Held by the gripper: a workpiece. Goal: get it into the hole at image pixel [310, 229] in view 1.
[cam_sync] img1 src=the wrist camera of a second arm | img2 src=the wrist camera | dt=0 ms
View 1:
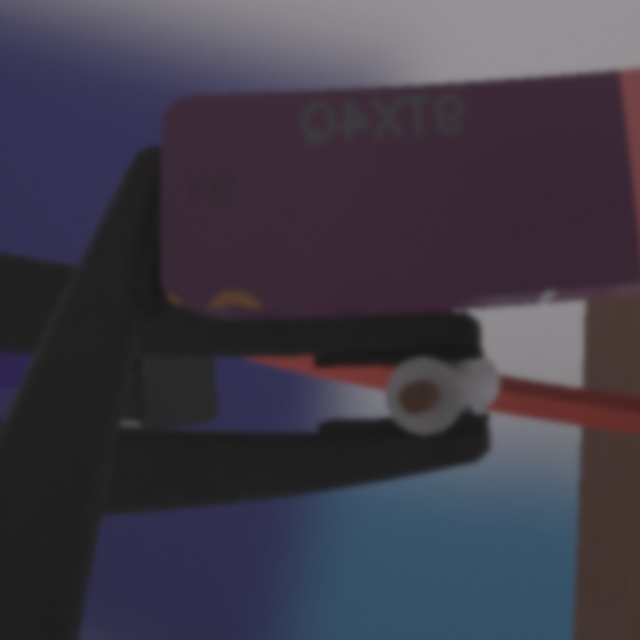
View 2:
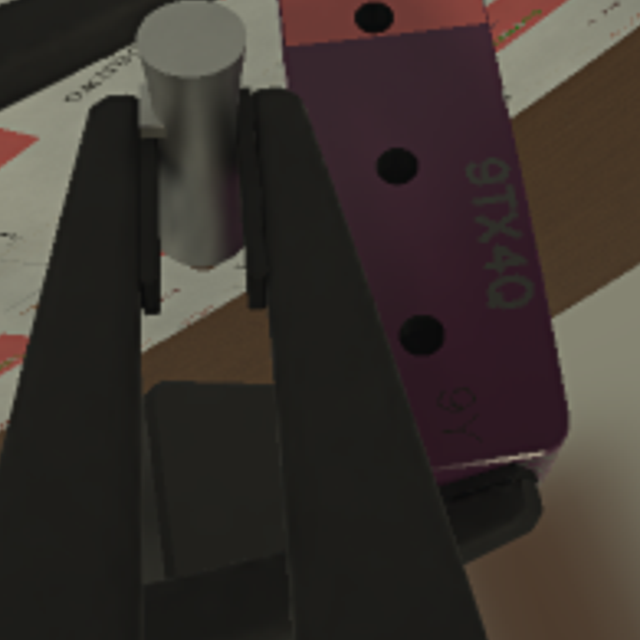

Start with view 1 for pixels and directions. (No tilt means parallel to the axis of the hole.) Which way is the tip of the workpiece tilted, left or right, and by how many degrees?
Left, 10 degrees
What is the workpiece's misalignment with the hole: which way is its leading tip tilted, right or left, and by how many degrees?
Left, 10 degrees
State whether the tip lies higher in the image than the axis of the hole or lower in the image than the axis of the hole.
Lower
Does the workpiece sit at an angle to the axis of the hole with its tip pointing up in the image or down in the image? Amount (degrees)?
4 deg down
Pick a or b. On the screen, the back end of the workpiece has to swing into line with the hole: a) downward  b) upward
a
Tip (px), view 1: [414, 398]
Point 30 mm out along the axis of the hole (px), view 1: [339, 260]
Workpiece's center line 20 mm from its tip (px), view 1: [449, 387]
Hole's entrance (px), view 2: [422, 335]
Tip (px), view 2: [203, 255]
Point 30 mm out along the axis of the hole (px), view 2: [440, 202]
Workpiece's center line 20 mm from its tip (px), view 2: [196, 131]
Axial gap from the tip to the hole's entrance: 0 mm
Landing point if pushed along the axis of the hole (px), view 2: [203, 257]
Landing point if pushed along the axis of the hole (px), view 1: [414, 398]
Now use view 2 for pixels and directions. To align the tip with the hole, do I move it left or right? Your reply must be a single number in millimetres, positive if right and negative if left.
+22
